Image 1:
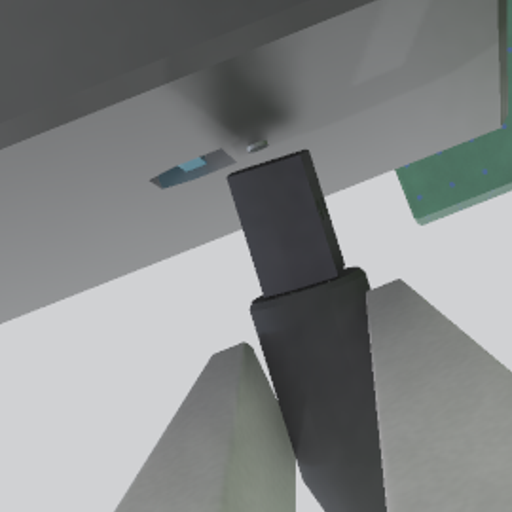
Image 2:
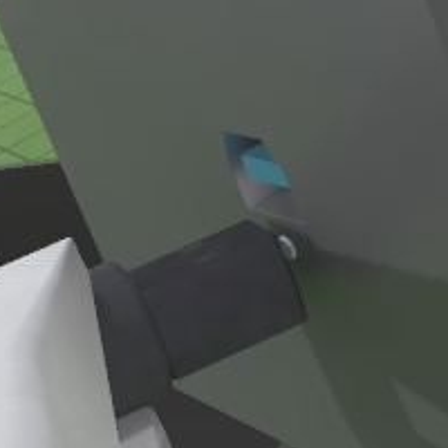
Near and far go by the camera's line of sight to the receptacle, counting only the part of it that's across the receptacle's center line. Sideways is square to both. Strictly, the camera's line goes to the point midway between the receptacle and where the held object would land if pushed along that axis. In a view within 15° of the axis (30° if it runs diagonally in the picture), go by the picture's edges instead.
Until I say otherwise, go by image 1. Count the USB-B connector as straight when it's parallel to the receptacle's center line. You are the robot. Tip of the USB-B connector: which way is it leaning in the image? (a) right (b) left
a
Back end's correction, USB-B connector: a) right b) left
a
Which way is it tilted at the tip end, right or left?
right
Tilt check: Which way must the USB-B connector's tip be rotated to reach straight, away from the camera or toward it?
The tip must be rotated 13° away from the camera.
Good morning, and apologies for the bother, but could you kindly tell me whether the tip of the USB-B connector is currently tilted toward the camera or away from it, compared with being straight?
Toward
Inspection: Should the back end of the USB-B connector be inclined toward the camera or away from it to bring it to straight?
The back end should be inclined 13° toward the camera.
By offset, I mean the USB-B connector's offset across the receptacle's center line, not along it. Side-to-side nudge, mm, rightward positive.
-6.9 mm
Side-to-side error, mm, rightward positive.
6.9 mm
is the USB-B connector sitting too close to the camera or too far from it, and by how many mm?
too close to the camera, 1.7 mm
